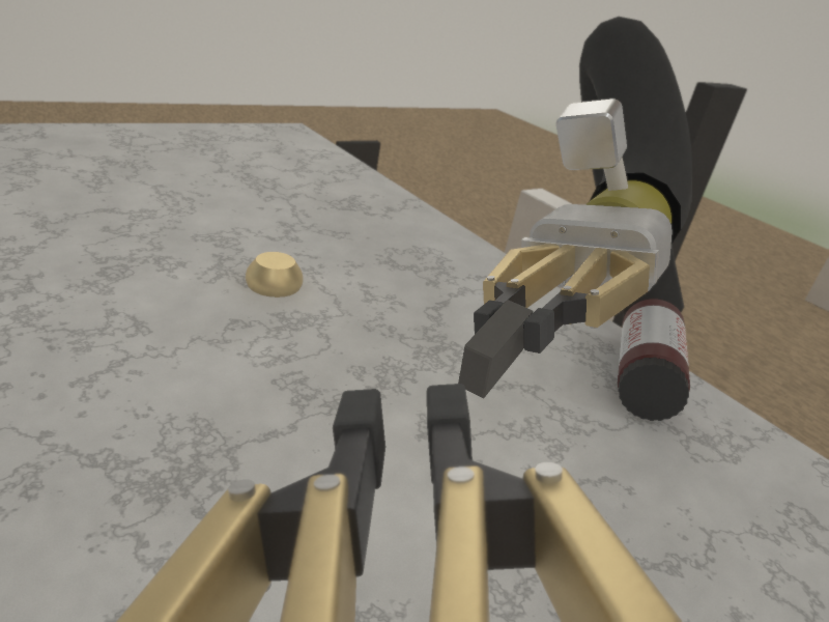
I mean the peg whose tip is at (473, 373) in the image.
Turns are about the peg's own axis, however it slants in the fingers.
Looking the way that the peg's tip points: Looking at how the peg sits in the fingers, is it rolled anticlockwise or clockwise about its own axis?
anticlockwise

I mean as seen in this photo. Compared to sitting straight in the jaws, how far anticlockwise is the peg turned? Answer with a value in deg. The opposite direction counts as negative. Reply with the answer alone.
-16.3

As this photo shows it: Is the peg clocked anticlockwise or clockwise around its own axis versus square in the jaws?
clockwise

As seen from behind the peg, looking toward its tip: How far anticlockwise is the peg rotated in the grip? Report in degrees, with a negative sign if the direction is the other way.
16.3
